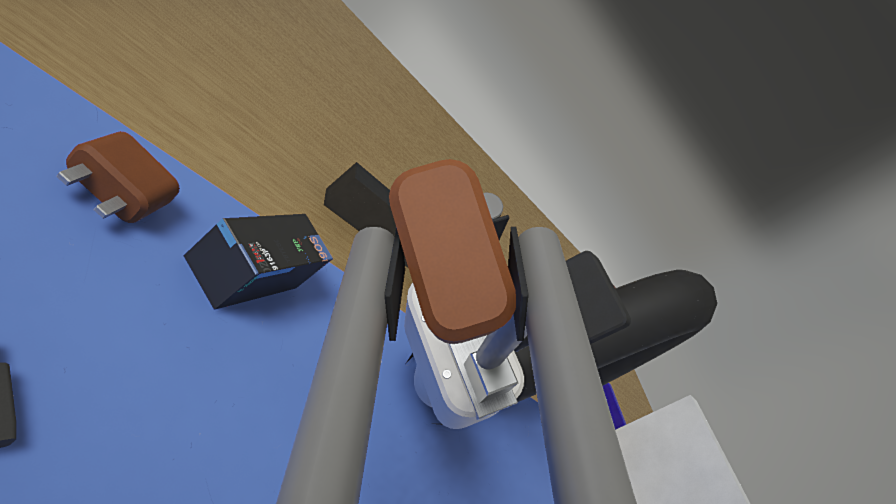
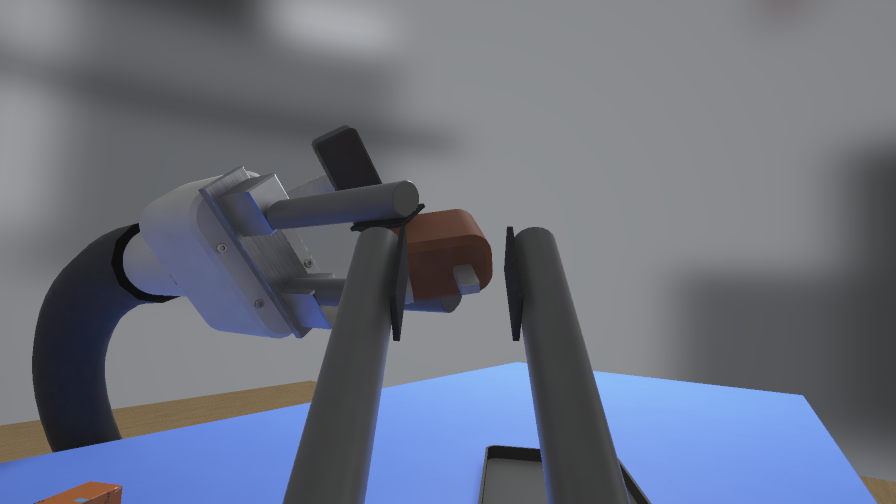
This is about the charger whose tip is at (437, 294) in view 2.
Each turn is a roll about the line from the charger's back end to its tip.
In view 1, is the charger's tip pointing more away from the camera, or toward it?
Away
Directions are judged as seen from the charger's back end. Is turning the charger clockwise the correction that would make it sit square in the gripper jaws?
Yes
